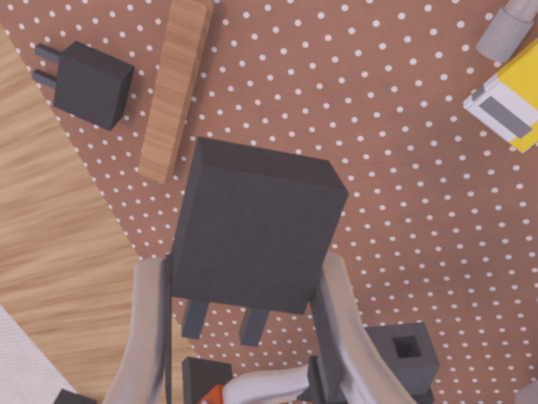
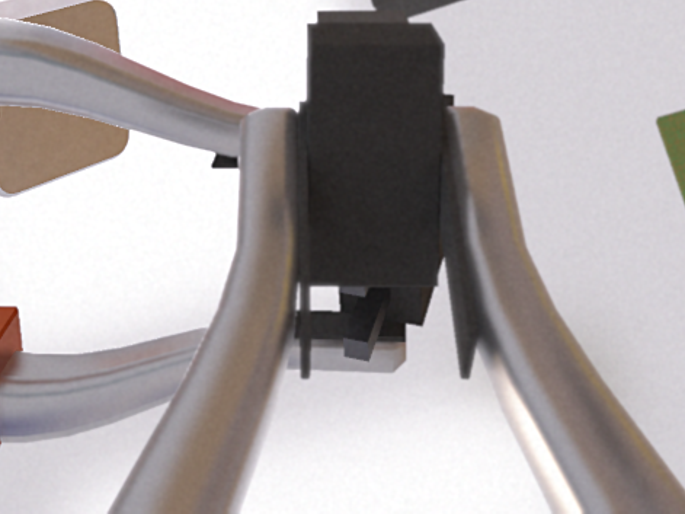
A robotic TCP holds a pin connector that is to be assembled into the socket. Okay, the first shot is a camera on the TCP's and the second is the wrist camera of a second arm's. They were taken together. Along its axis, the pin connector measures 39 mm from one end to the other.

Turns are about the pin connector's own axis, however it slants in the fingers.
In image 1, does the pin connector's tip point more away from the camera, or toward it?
Away
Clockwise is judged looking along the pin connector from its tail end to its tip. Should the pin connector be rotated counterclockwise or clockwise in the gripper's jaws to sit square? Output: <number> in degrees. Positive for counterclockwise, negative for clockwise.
-2
